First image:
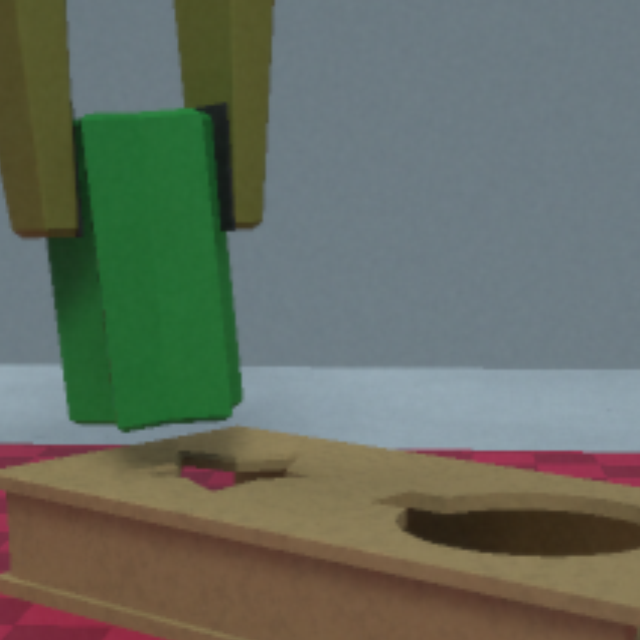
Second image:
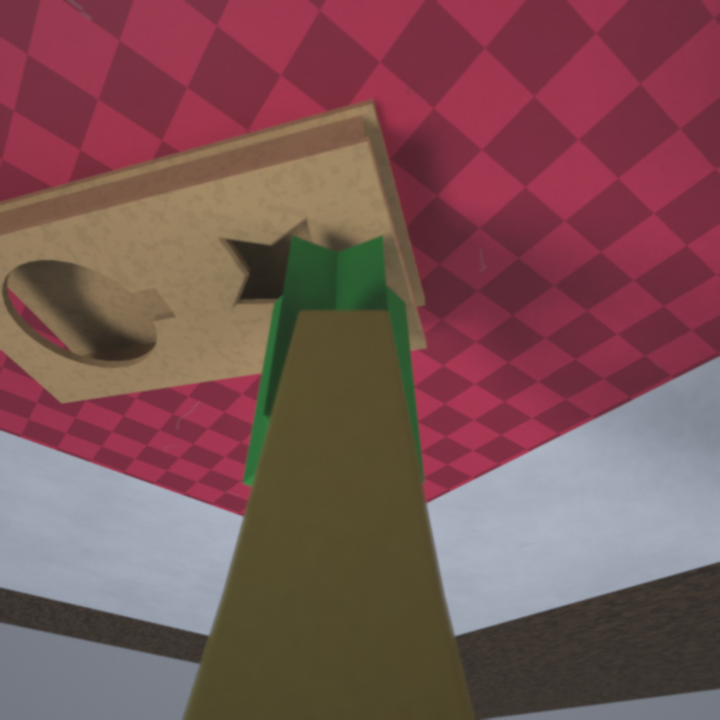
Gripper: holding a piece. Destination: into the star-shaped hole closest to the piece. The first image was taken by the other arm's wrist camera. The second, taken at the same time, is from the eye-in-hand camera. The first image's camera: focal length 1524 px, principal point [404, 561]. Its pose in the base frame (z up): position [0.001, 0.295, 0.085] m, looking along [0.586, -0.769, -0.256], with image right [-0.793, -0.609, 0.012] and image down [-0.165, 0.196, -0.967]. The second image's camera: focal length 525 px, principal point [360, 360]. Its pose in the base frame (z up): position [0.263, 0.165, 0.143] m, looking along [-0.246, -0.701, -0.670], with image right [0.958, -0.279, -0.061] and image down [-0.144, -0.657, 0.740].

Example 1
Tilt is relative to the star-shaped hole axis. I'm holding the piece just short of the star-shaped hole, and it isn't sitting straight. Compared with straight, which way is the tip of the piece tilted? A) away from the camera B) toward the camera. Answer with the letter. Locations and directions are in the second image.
A
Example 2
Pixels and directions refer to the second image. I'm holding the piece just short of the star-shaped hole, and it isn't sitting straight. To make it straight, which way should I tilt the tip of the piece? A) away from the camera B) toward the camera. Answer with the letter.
B
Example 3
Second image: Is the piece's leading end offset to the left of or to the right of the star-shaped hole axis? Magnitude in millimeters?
14.4 mm right
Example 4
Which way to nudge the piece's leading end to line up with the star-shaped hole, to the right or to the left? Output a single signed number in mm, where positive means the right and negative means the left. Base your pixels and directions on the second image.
-14.4
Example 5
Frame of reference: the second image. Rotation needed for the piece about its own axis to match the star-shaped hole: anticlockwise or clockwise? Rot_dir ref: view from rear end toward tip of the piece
anticlockwise
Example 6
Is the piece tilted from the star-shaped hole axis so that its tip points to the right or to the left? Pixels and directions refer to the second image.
left
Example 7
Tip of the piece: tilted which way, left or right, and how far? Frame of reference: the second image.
3° to the left
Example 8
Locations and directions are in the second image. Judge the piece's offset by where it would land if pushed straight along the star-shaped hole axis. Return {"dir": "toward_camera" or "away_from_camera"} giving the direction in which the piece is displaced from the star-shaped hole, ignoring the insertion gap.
{"dir": "toward_camera"}
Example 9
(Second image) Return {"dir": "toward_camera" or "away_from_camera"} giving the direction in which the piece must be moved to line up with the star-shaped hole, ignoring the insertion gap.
{"dir": "away_from_camera"}
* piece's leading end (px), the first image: [163, 419]
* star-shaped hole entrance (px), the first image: [229, 468]
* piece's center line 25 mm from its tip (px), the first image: [149, 295]
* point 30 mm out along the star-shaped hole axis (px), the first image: [226, 316]
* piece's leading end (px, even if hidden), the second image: [339, 282]
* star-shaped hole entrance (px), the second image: [287, 279]
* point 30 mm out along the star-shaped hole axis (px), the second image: [269, 354]
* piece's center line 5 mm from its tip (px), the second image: [338, 294]
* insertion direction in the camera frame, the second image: [0.06, -0.74, 0.67]
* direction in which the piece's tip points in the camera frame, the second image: [-0.01, -0.70, 0.71]
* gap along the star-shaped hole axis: 8.2 mm
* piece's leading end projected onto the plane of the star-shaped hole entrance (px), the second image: [341, 264]
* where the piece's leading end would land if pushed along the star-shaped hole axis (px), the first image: [164, 458]
